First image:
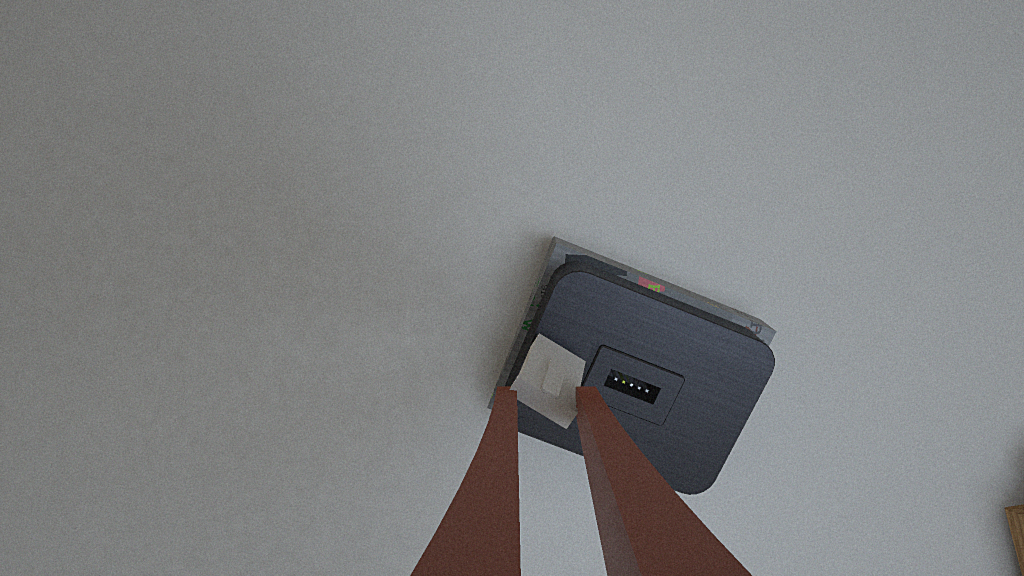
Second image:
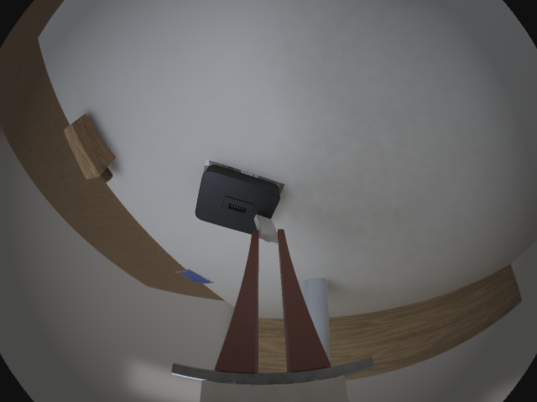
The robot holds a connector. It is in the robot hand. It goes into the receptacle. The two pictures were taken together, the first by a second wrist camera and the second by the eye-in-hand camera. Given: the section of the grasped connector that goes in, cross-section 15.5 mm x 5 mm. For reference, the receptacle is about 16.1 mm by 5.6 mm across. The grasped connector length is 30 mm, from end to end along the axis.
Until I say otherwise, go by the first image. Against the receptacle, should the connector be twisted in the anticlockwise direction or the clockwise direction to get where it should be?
anticlockwise
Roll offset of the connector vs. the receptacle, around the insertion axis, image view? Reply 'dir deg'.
cw 8
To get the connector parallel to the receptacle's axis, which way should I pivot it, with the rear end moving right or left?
right
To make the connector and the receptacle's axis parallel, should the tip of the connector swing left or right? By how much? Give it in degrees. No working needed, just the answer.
left, 12°
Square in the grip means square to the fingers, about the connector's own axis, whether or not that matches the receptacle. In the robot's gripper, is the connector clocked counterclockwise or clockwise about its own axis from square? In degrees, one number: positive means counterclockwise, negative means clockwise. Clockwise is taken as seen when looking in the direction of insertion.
-29
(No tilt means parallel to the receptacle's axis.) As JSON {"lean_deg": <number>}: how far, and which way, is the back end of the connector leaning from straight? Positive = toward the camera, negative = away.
{"lean_deg": -2}
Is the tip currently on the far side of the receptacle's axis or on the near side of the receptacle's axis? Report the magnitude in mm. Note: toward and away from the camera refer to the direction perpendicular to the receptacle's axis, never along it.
near side, 17.4 mm
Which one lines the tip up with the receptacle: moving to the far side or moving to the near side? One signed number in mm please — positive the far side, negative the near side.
17.4
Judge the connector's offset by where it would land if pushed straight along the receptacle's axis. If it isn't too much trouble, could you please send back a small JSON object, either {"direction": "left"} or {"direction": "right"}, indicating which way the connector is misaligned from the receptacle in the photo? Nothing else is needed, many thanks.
{"direction": "left"}
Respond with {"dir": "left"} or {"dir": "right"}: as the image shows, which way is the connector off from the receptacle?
{"dir": "left"}
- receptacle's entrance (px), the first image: [632, 386]
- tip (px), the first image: [558, 353]
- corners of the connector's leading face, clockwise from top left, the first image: [539, 332], [585, 360], [576, 374], [530, 346]
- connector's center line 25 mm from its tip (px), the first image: [545, 394]
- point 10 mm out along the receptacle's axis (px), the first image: [638, 400]
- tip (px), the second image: [262, 218]
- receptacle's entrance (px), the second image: [237, 208]
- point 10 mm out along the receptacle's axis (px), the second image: [236, 215]
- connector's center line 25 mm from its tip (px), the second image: [268, 234]
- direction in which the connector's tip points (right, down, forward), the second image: [-0.21, -0.42, 0.88]
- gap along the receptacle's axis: 1.9 mm
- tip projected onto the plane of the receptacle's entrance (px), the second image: [262, 217]
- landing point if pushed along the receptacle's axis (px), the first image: [557, 351]
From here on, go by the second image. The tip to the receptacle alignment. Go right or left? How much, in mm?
left, 23.4 mm
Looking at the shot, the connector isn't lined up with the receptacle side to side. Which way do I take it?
Left
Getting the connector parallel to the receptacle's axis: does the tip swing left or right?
right
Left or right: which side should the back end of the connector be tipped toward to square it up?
Left
